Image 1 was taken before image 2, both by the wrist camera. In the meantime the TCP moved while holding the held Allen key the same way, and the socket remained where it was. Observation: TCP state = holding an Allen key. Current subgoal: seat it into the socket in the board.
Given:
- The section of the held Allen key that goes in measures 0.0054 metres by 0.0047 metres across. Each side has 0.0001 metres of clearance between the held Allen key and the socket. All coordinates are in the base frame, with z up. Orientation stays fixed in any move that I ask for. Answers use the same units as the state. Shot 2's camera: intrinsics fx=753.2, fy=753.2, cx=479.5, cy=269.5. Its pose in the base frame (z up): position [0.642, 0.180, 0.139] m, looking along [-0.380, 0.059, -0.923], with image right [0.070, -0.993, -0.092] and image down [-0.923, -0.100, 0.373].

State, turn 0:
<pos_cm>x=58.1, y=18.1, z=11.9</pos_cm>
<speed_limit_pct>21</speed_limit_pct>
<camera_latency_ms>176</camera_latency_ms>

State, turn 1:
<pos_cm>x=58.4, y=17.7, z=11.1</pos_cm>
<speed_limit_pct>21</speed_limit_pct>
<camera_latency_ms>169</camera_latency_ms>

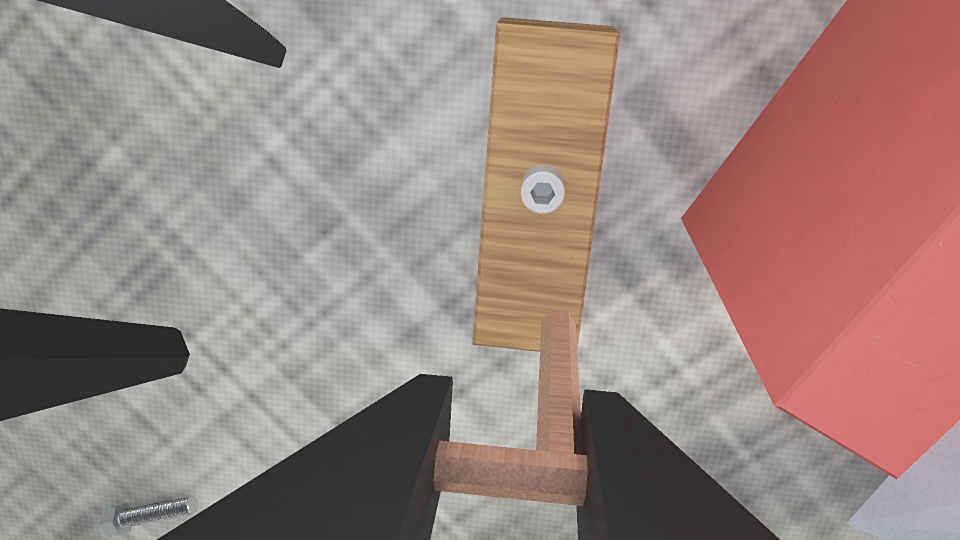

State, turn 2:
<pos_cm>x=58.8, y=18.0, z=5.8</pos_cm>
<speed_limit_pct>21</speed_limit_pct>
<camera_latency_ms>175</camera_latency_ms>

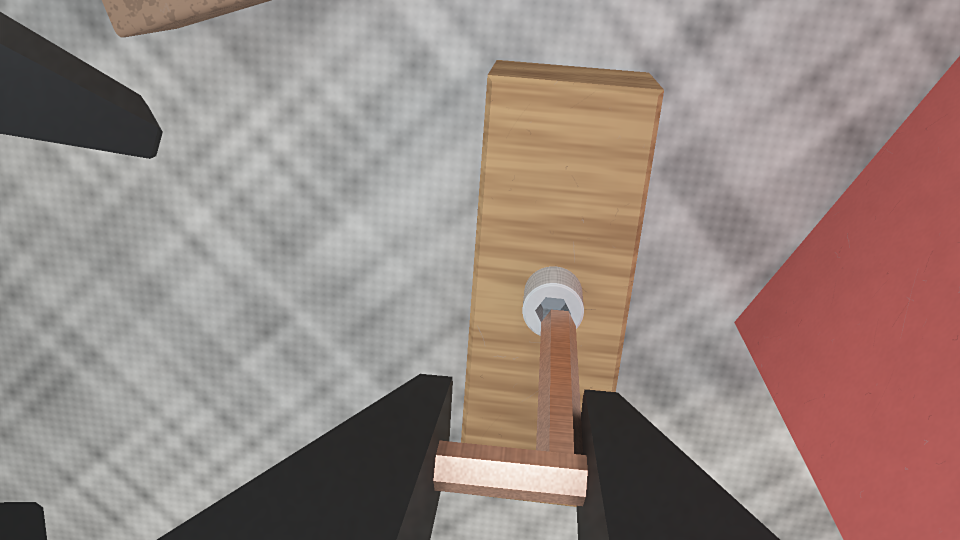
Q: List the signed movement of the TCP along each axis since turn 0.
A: x=0.7, y=-0.1, z=-6.1

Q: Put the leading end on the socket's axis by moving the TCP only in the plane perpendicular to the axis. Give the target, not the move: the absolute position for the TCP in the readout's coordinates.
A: x=58.9, y=18.1, z=5.8

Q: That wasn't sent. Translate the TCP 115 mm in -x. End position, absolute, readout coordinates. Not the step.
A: x=47.3, y=18.0, z=5.8
